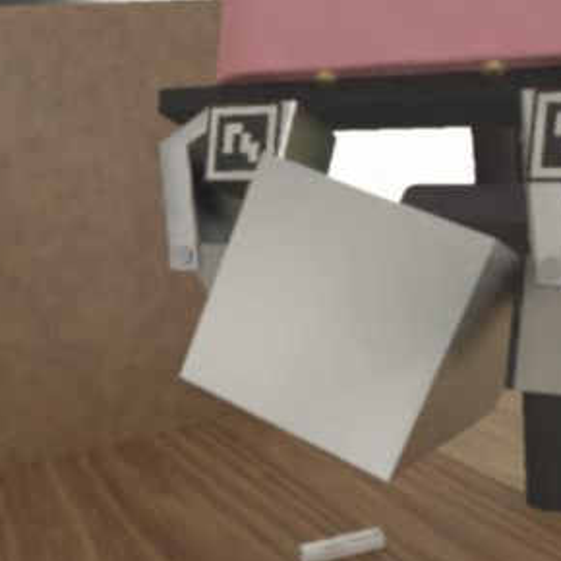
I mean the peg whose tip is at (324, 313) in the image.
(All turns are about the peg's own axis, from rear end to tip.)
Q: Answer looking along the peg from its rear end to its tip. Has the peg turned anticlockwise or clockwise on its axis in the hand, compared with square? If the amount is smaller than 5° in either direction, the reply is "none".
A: Anticlockwise
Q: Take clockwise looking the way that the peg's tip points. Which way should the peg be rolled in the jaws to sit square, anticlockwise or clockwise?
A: Clockwise
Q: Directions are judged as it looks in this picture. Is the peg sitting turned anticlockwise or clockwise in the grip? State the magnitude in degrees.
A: 19° clockwise
